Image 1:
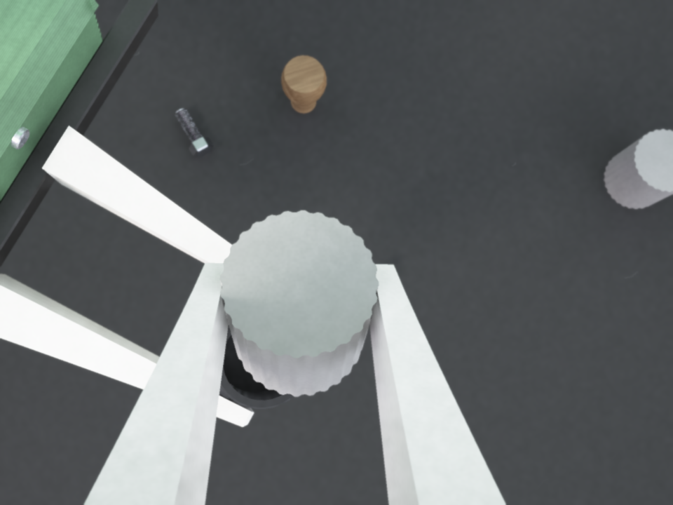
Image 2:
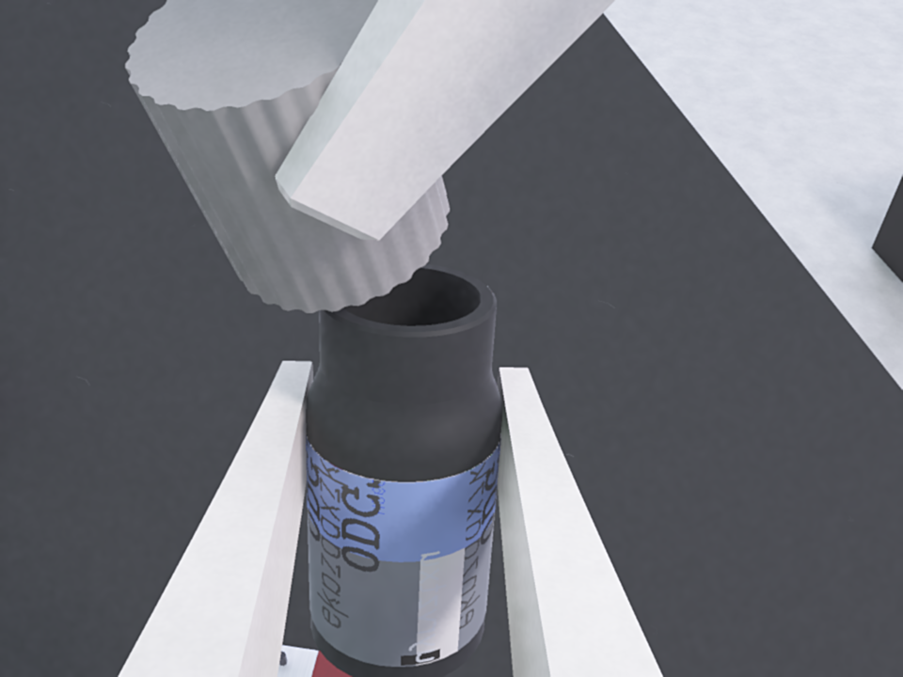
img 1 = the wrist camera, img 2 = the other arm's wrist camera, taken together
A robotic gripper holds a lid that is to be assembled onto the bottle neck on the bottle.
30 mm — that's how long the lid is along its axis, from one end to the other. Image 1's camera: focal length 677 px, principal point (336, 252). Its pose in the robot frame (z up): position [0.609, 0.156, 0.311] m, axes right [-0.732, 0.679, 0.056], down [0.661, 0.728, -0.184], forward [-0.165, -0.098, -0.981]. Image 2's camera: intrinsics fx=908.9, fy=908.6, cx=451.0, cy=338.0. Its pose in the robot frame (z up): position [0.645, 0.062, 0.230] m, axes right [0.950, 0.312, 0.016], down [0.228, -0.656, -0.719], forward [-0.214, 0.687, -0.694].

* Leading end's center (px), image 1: (299, 331)
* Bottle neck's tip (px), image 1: (264, 358)
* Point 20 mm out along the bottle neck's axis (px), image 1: (283, 373)
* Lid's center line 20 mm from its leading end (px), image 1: (299, 300)
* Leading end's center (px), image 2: (340, 227)
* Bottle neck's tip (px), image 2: (408, 294)
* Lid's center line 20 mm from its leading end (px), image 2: (289, 103)
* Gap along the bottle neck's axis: 8.4 mm
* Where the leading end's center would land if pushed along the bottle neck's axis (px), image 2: (340, 286)
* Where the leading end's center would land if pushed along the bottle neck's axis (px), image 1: (290, 327)
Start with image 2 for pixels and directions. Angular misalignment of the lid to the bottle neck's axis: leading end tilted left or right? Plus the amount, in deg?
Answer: 16° right
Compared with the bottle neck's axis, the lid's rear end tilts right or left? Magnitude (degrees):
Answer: 16° left
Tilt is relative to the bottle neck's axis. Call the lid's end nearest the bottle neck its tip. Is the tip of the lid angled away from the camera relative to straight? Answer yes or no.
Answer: yes
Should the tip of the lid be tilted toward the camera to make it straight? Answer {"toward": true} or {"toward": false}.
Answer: {"toward": true}
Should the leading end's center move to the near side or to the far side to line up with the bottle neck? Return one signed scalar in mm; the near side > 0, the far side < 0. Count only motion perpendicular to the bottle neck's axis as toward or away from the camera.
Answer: 2.3
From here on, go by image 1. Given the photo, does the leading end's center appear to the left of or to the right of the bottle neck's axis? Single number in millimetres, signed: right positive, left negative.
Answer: 6.3
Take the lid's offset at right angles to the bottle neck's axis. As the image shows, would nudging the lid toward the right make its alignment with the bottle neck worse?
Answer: Yes
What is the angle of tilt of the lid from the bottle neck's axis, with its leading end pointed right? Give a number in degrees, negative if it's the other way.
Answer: 13
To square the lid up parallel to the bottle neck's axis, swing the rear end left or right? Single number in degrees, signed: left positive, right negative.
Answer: -13
